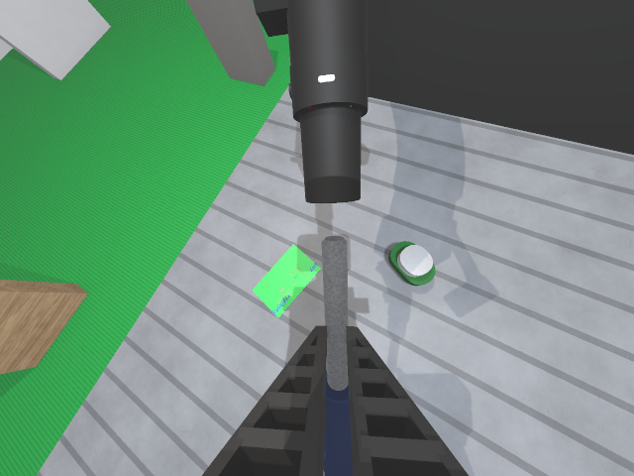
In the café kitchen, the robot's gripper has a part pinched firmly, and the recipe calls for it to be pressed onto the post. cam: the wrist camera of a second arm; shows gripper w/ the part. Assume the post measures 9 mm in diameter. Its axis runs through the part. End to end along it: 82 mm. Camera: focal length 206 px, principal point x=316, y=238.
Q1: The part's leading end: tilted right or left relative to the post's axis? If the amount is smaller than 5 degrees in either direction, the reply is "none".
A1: none

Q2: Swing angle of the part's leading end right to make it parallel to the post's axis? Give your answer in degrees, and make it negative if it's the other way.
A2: 0

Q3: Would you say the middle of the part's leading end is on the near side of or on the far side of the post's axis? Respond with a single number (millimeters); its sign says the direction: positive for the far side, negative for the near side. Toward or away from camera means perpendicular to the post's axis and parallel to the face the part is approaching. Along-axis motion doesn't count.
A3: 0

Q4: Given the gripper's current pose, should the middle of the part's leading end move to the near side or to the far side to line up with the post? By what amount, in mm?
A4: 0 mm

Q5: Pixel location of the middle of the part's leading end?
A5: x=332, y=200

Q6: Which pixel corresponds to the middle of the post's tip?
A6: x=334, y=238

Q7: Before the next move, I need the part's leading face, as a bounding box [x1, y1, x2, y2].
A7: [305, 197, 360, 203]

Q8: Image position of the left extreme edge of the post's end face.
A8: x=324, y=238

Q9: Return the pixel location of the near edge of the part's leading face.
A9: x=332, y=203

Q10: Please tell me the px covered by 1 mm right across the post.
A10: 2.9

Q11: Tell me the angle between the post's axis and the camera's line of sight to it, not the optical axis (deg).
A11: 74 degrees

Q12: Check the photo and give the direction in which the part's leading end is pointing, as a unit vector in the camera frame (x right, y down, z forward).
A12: [0.06, 0.96, 0.27]

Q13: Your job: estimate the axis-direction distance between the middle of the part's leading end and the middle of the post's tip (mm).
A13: 13 mm

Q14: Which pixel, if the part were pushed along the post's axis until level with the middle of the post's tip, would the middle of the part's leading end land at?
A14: x=333, y=238
